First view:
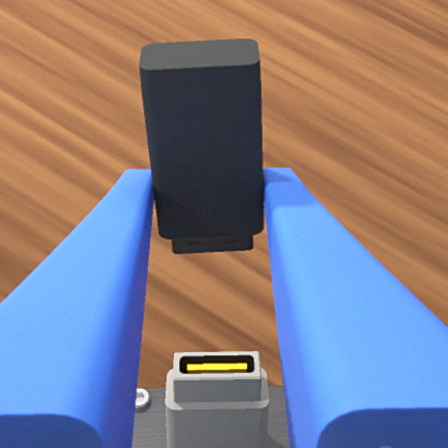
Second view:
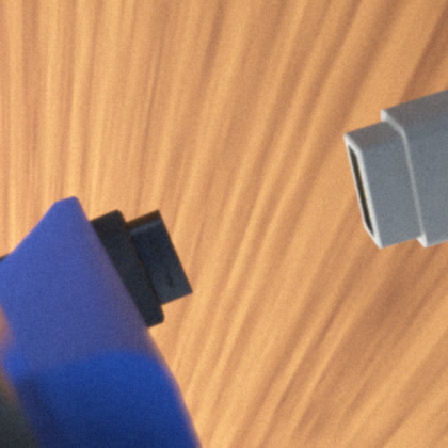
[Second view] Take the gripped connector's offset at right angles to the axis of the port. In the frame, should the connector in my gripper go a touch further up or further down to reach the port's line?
up
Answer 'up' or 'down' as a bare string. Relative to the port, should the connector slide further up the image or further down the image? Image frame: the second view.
up
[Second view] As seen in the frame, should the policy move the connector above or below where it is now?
Above
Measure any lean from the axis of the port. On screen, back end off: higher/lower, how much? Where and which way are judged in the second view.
Lower, 5°
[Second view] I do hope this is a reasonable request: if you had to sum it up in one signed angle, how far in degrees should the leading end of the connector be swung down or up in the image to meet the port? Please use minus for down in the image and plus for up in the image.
-5°
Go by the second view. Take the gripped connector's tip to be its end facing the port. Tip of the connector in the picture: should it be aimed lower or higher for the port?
lower
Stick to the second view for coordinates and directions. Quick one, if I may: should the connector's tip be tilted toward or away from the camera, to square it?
Toward
